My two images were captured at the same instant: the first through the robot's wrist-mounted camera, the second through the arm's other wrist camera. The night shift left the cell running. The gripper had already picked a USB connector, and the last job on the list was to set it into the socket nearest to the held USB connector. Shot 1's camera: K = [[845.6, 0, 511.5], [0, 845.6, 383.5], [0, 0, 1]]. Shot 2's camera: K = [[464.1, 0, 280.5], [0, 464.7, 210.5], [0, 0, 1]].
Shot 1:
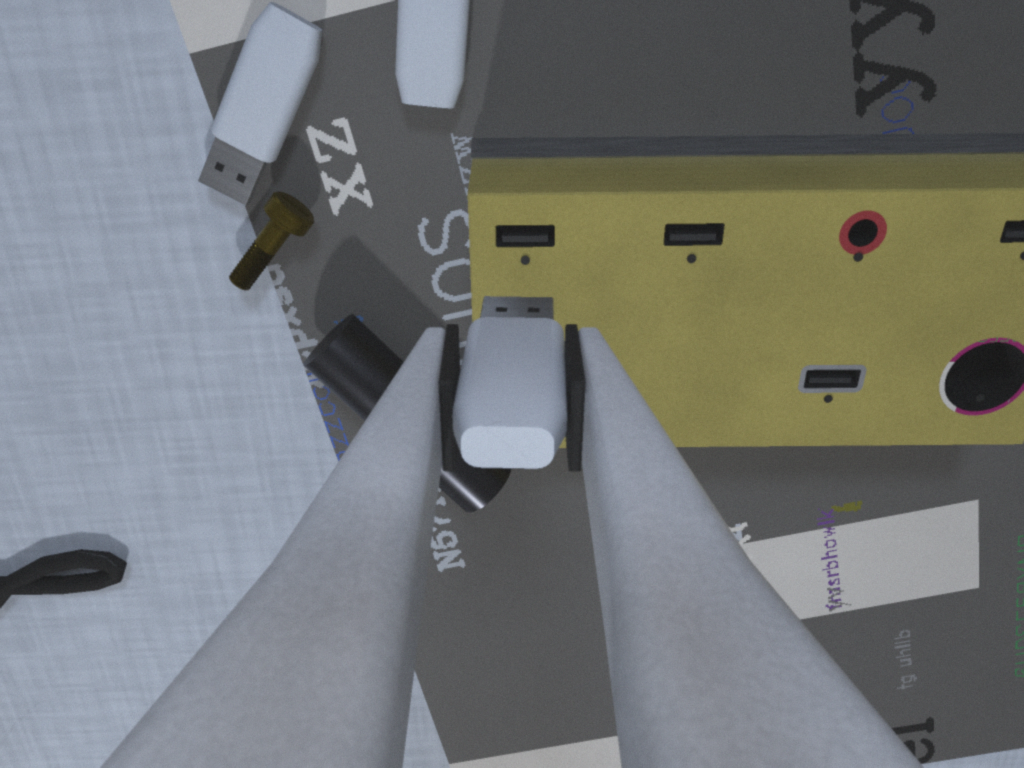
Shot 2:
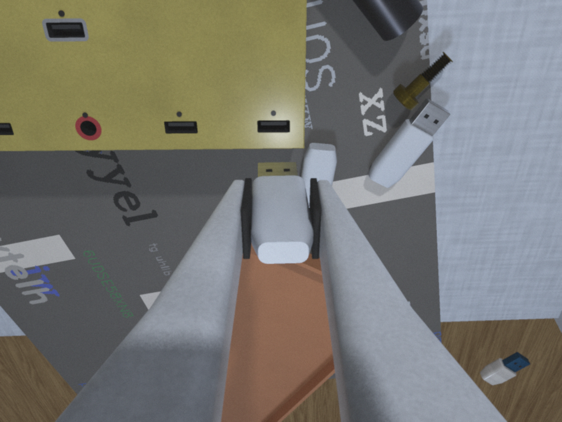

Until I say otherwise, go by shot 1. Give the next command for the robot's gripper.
Tilt the USB connector's tail end 2° right, pivoting on its leading end. Move the USB connector 1.6 mm right and 0.5 mm away from the camera. Then slide it straight in.
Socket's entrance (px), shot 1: (525, 236)
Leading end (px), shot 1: (518, 308)
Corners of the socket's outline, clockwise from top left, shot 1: (495, 225), (555, 224), (554, 247), (495, 247)
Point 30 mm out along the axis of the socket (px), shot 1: (527, 296)
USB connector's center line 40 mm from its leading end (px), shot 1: (508, 433)
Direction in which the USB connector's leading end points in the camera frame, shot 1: [0.04, -0.49, 0.87]
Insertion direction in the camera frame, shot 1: [0.00, -0.51, 0.86]
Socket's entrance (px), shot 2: (273, 126)
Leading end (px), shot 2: (277, 168)
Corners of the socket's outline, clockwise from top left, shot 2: (257, 120), (290, 120), (290, 132), (257, 132)
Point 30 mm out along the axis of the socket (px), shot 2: (272, 159)
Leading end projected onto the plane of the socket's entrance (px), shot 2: (278, 127)
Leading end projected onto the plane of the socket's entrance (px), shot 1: (517, 234)

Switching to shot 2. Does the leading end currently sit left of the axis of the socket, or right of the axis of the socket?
Right
